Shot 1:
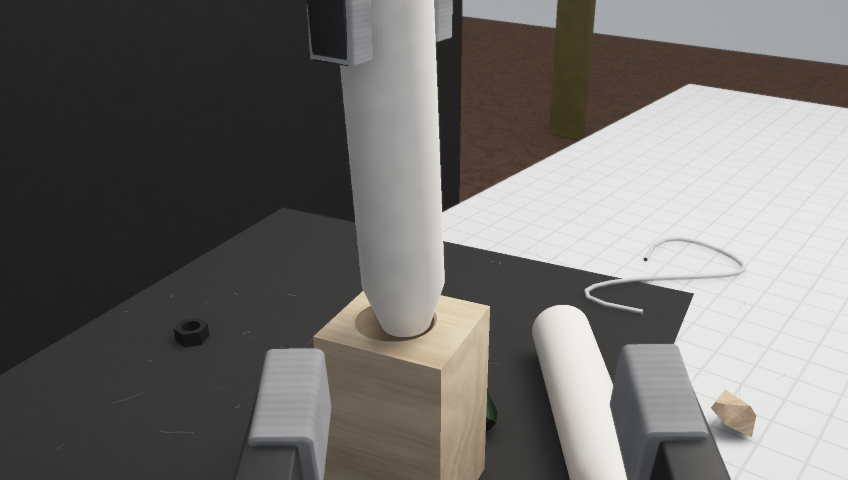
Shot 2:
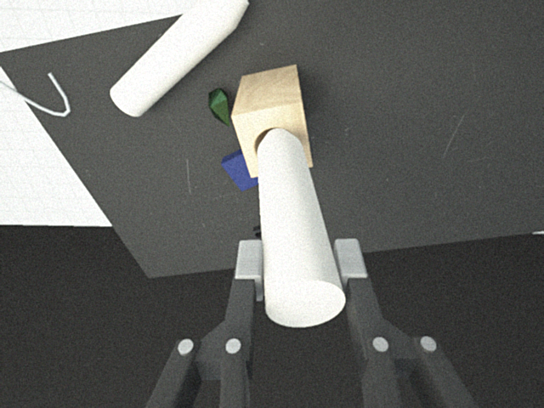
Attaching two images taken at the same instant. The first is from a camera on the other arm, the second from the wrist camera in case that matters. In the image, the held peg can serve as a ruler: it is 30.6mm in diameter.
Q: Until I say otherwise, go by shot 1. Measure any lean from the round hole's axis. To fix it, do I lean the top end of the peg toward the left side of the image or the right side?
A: Right side
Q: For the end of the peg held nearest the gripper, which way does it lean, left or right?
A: left
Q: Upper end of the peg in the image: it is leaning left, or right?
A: left
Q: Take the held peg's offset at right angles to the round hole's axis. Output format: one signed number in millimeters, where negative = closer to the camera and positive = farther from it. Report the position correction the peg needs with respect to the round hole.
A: 6.0
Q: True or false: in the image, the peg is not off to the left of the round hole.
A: True
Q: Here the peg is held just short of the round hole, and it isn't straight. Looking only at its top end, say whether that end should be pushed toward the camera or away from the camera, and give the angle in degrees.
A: Away from the camera, 4°
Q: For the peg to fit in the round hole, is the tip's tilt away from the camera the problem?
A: Yes
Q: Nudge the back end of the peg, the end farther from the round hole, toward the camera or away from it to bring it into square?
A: Away from it
